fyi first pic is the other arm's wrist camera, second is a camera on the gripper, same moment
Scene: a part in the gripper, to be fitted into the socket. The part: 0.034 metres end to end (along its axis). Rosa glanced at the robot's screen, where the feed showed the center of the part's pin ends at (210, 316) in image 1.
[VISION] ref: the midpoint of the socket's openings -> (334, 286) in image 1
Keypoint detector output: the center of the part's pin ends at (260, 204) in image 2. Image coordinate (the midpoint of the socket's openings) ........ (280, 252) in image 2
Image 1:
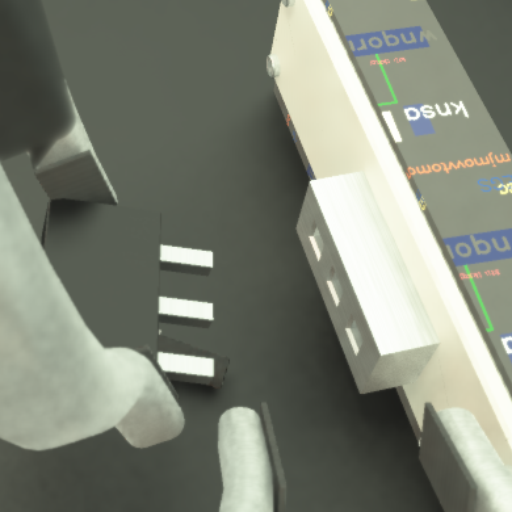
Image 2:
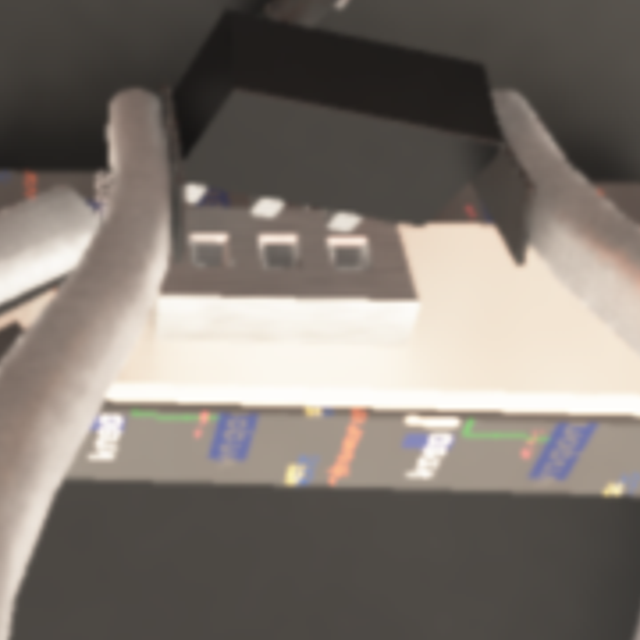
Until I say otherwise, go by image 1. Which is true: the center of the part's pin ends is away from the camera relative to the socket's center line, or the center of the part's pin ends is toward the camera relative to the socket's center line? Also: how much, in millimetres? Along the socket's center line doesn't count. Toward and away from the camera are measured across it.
toward, 19 mm
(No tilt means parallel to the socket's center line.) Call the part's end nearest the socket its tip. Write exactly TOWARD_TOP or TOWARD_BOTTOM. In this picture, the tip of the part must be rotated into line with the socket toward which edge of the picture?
TOWARD_TOP
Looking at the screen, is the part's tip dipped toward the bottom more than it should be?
Yes
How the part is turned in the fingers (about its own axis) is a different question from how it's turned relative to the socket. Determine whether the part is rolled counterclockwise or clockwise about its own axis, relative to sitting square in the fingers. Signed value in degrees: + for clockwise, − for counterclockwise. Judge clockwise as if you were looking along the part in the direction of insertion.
+2
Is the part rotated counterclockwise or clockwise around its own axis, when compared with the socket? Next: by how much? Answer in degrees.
0 deg
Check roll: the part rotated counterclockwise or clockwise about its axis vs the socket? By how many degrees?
0 deg
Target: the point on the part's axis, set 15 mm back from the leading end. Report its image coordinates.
(134, 306)
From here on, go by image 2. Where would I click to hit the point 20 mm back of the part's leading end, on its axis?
(318, 133)
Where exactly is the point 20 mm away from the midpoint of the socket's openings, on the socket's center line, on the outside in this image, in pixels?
(295, 174)
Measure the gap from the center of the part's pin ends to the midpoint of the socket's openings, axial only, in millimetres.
32 mm
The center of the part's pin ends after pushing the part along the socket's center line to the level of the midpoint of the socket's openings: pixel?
(238, 333)
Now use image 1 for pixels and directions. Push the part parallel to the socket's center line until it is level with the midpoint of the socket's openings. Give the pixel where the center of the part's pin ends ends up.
(366, 284)
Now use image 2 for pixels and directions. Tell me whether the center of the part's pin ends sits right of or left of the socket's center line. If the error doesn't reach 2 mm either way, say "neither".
left
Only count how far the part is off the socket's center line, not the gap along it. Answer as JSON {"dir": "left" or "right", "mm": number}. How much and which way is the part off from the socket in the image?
{"dir": "left", "mm": 4}
